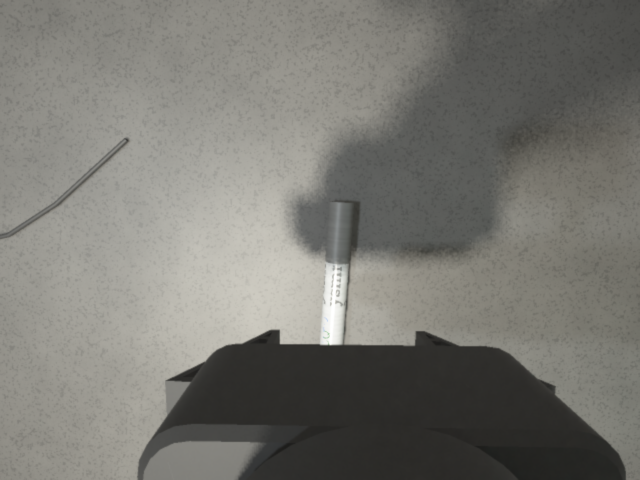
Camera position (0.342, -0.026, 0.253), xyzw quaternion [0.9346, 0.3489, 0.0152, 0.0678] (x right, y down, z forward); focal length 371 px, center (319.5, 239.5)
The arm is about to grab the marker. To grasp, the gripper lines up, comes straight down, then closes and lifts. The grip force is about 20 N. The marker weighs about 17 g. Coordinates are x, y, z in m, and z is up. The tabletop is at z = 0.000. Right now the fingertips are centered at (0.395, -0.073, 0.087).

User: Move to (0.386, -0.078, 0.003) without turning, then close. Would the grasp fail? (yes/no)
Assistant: no

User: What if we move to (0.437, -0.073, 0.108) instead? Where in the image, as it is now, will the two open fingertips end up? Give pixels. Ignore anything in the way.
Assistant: (350, 421) and (500, 424)

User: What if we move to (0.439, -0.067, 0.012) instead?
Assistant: (348, 329) and (442, 330)

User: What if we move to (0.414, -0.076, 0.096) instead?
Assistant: (305, 380) and (446, 382)

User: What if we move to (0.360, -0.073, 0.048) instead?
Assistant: (240, 272) and (352, 273)
